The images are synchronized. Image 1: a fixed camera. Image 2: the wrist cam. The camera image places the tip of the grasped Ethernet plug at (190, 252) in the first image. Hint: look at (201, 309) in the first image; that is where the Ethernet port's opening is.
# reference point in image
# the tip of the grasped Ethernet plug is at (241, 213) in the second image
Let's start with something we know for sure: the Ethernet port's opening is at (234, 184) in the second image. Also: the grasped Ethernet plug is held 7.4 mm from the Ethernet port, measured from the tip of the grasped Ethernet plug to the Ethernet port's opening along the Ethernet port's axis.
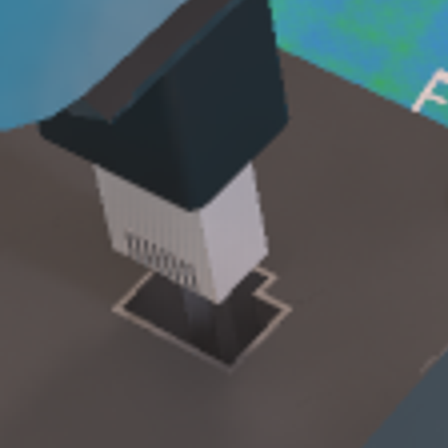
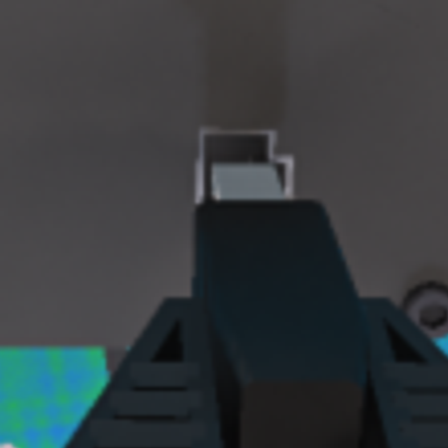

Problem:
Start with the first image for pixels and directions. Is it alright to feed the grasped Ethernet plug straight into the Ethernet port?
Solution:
Yes. It's lined up and straight, so push it straight in.
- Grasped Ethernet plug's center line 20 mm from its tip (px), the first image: (156, 85)
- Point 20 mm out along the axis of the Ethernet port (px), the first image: (168, 149)
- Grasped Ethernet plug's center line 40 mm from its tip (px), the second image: (291, 424)
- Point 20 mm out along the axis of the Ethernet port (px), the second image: (254, 266)
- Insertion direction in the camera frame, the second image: [-0.01, -0.25, 0.97]
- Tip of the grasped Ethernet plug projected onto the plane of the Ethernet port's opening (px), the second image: (234, 185)
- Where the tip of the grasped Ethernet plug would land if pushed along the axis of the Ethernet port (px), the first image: (202, 310)
